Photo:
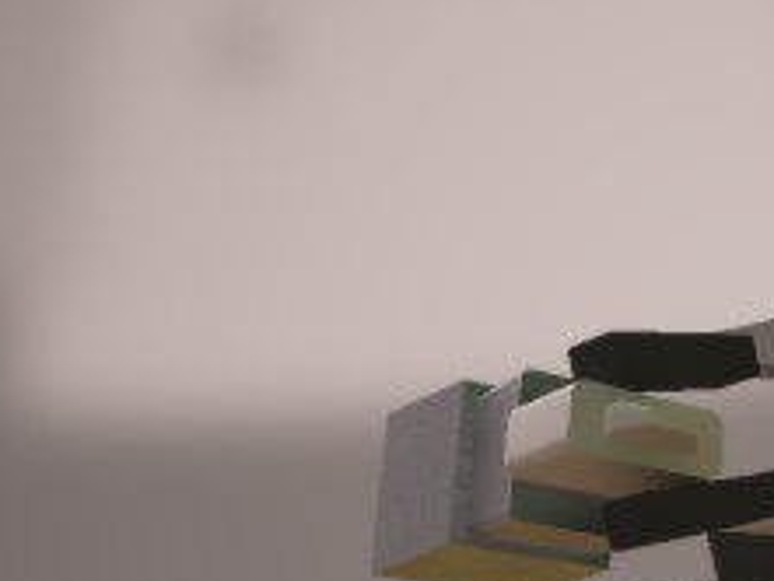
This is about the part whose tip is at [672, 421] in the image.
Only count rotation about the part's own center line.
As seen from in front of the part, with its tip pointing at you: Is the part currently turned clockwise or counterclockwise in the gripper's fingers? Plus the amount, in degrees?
19 degrees clockwise
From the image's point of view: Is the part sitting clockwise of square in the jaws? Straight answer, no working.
yes
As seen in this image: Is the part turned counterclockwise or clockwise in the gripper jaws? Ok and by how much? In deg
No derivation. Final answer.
19 degrees clockwise
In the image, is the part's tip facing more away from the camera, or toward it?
toward
